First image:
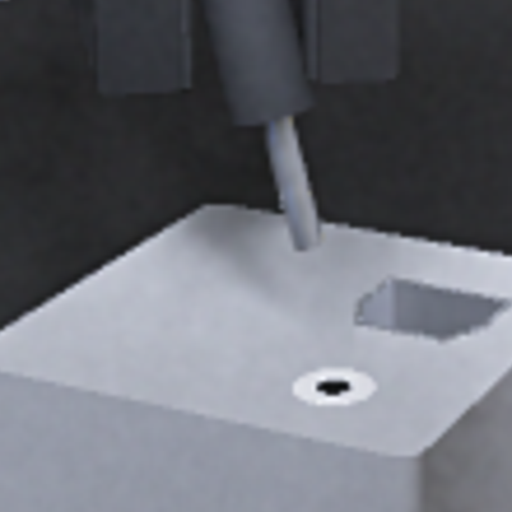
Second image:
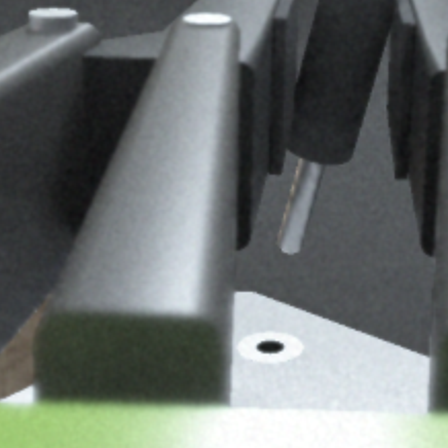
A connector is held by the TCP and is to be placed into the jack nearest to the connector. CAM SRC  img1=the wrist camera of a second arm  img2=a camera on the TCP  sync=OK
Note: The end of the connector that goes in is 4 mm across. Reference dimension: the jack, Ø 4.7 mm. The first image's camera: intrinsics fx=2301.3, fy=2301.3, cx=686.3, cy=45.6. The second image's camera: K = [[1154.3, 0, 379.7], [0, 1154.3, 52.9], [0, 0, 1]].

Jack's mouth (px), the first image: (333, 387)
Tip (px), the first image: (309, 246)
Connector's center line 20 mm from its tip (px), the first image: (269, 97)
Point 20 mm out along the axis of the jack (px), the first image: (333, 242)
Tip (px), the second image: (288, 248)
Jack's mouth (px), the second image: (270, 347)
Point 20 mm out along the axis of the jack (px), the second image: (273, 228)
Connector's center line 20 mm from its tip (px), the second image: (320, 134)
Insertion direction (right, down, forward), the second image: [-0.05, 0.98, 0.22]
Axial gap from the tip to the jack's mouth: 18 mm
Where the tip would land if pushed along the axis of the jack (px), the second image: (285, 358)
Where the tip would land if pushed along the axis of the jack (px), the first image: (310, 377)
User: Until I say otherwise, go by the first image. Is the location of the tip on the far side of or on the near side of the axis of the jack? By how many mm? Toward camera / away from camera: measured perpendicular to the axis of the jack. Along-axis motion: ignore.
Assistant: Far side, 3 mm
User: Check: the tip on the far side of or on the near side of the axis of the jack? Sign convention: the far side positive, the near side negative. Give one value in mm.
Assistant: 3
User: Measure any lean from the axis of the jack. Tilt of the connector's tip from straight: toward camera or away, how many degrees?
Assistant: Toward, 7°
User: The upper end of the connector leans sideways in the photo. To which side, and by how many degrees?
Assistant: Left, 14°
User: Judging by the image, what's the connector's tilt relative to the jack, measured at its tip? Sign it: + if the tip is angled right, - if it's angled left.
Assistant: 14°
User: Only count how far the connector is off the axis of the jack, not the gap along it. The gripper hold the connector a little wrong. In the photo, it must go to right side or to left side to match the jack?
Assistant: Right side
